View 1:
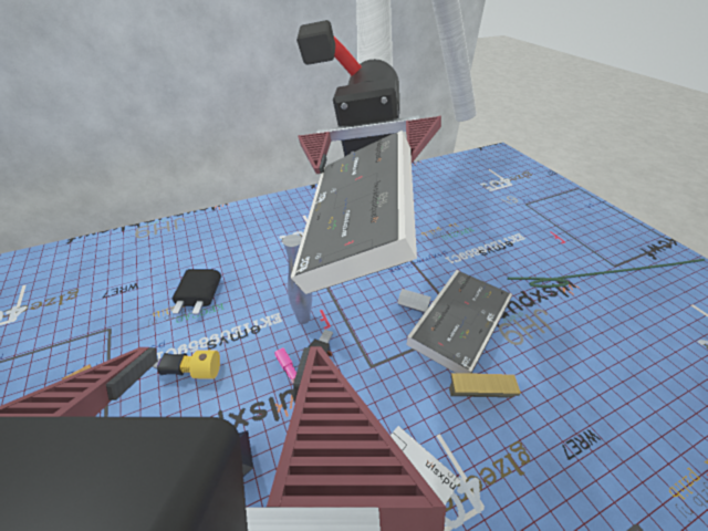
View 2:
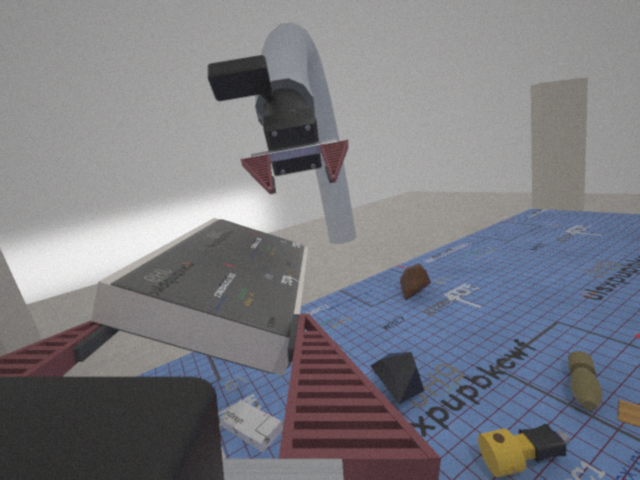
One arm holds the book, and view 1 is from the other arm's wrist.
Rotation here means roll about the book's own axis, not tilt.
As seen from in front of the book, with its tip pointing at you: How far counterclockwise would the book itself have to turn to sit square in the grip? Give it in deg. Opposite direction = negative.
-19
